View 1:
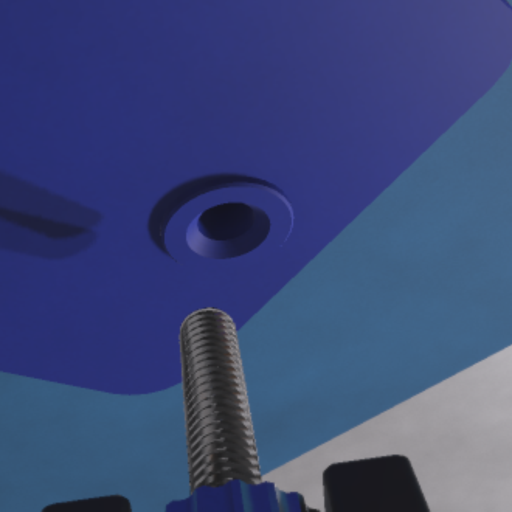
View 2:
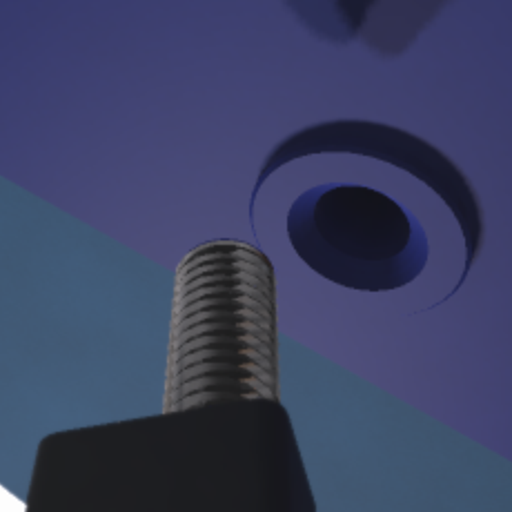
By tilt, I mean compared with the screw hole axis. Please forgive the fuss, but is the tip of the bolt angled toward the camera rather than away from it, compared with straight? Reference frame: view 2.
No
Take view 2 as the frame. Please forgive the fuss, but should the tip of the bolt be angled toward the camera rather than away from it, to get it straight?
Yes
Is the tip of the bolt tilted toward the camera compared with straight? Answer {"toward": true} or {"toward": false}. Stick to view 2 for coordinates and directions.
{"toward": false}
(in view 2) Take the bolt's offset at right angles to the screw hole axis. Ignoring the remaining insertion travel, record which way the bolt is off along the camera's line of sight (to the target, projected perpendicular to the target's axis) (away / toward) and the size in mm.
Toward, 1 mm
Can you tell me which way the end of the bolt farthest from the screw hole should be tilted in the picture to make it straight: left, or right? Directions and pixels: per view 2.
Left
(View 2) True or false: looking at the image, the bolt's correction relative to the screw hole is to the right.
True
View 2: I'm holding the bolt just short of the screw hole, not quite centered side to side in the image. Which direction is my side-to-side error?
Leftward.
